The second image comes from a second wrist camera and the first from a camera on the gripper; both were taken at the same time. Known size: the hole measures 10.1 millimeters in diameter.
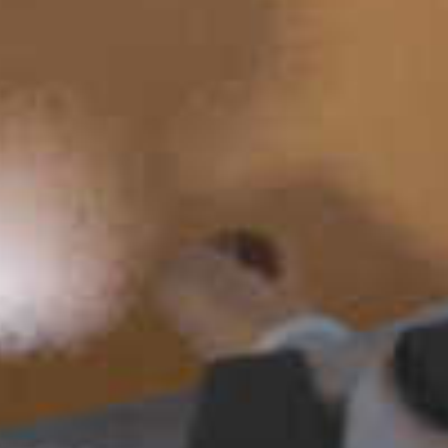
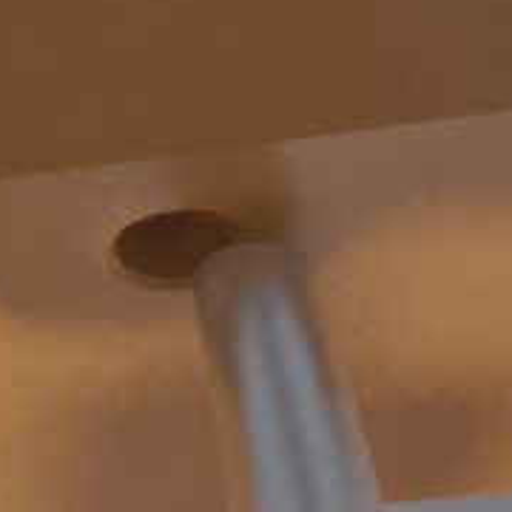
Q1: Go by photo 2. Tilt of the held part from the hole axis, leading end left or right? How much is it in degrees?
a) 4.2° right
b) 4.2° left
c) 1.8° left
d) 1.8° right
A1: d
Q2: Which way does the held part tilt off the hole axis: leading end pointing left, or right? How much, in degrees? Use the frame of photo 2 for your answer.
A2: right, 1.8°
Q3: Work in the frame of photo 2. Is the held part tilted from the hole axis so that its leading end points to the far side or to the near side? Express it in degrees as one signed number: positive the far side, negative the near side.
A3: 5.3
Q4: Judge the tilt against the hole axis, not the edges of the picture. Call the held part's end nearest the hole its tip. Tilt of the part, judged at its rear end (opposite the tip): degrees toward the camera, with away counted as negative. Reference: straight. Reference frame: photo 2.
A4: 5.3°
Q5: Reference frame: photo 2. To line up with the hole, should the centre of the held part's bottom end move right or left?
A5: left
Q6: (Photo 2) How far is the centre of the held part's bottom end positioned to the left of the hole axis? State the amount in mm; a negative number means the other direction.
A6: -5.3
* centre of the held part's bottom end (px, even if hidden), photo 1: (192, 280)
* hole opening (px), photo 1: (238, 273)
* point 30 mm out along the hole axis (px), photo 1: (296, 303)
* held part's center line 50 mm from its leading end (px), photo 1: (326, 390)
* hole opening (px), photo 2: (178, 251)
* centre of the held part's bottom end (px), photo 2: (253, 271)
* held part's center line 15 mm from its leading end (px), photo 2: (296, 464)
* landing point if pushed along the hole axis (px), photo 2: (247, 250)
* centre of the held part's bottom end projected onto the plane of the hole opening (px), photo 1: (190, 278)
